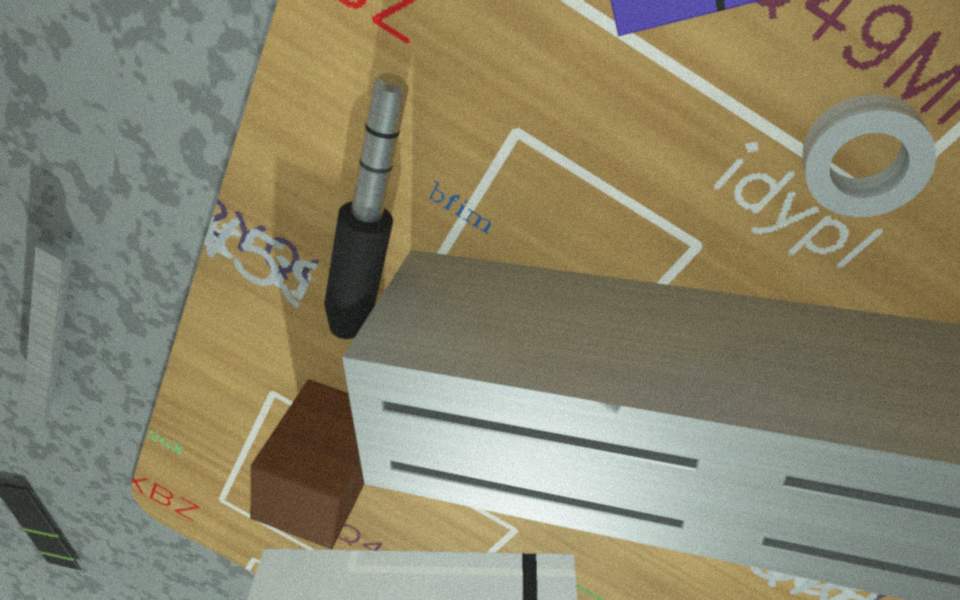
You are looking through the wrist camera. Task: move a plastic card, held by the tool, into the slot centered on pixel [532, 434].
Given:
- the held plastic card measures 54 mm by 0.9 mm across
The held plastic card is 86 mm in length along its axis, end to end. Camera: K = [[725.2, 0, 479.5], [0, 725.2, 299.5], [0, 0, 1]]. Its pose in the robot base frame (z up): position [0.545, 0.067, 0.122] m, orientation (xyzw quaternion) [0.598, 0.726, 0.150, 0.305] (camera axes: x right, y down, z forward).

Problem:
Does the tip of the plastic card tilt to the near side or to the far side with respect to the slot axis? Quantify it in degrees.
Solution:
far side, 5°
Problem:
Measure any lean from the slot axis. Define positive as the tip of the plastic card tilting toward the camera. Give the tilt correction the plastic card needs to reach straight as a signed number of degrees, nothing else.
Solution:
5
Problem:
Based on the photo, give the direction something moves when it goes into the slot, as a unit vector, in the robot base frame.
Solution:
[0.00, 0.00, -1.00]
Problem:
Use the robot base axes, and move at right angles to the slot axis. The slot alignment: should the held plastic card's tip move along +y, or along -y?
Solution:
+y
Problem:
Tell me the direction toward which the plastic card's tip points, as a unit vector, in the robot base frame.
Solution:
[0.05, -0.22, -0.97]
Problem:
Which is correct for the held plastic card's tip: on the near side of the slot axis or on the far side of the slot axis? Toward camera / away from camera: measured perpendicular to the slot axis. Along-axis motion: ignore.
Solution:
far side
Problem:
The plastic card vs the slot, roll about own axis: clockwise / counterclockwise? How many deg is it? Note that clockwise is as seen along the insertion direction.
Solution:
counterclockwise, 1°
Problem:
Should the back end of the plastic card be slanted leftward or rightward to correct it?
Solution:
It should be slanted leftward.
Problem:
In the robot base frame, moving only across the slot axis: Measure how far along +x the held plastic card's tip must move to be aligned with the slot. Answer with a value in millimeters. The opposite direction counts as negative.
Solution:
-18
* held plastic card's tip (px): [417, 552]
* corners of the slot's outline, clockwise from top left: [383, 401], [697, 460], [695, 469], [384, 410]
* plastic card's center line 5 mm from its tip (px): [414, 577]
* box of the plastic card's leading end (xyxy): [272, 547, 565, 556]
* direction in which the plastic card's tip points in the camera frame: [0.04, -0.58, 0.82]
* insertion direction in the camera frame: [0.26, -0.58, 0.77]
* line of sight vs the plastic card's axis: 55°
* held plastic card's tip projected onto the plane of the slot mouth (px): [447, 476]
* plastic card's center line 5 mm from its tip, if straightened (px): [407, 577]
